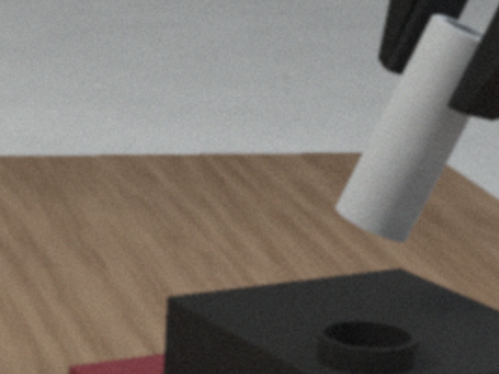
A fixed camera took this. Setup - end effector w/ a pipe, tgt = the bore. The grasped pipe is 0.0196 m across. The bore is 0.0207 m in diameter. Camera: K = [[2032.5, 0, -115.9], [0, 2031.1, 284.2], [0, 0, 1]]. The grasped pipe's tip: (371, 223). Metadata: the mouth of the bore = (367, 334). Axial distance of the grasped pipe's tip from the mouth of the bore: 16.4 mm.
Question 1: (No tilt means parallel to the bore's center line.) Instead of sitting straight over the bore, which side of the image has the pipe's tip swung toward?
Left
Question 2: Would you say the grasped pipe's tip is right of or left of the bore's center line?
left
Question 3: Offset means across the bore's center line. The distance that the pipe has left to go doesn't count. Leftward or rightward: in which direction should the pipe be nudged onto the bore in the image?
Rightward
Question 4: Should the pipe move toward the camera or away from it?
toward
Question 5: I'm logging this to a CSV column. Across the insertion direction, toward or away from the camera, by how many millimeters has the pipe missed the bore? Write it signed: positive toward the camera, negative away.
-42
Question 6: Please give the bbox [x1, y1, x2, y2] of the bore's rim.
[323, 321, 412, 348]
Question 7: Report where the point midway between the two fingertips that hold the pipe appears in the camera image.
(436, 93)
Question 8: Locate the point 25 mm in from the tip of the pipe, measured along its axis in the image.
(415, 136)
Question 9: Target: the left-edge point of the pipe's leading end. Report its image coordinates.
(335, 207)
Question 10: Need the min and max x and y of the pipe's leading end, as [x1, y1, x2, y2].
[335, 205, 406, 242]
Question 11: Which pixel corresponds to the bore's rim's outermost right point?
(412, 338)
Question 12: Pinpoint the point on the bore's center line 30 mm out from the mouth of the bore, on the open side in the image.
(377, 213)
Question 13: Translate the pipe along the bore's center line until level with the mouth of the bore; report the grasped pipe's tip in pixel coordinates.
(366, 284)
